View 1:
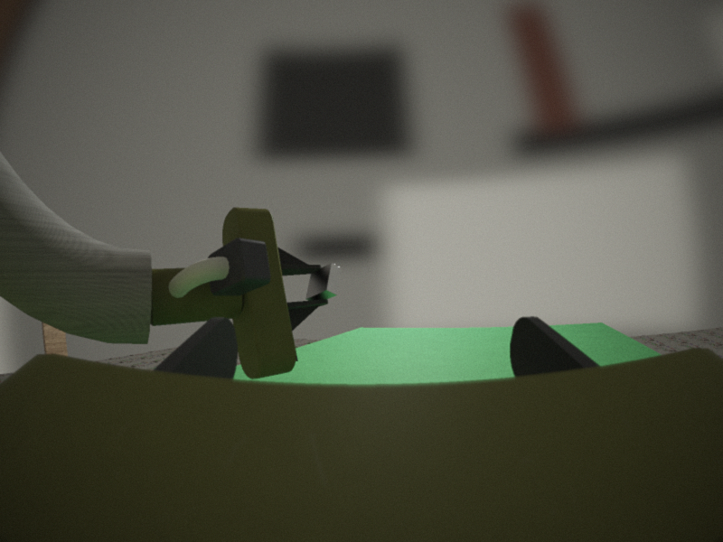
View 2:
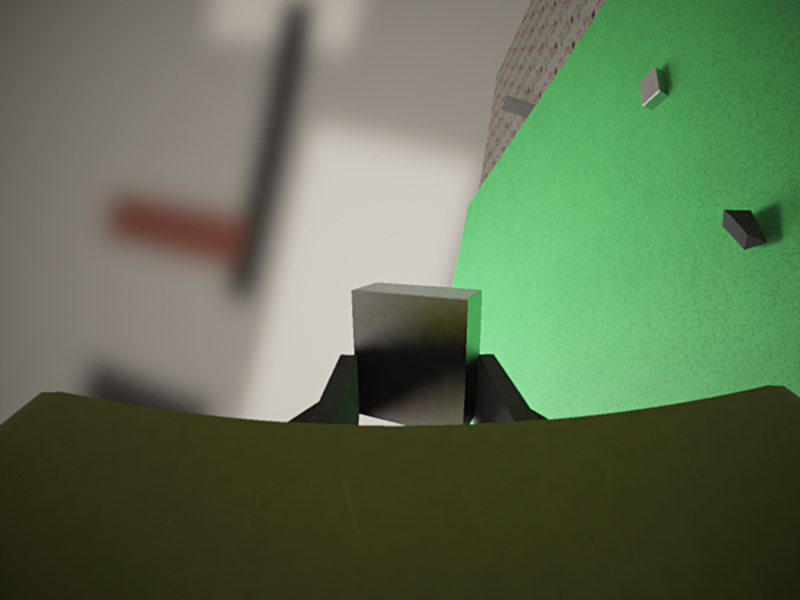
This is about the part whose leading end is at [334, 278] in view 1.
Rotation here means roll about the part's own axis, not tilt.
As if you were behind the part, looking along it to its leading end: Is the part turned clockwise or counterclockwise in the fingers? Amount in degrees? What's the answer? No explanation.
26° counterclockwise
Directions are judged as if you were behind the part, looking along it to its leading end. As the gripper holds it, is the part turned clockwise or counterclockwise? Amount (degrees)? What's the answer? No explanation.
26° counterclockwise
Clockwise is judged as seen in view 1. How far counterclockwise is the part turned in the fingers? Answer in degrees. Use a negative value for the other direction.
-26
